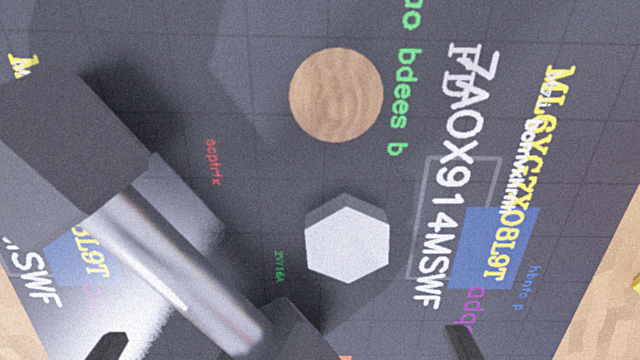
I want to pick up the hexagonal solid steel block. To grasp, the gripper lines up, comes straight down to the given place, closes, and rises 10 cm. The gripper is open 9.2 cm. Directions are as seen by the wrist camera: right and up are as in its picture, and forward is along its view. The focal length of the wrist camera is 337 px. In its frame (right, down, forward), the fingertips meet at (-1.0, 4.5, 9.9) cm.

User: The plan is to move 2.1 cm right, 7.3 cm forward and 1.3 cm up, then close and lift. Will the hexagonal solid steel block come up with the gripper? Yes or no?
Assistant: Yes
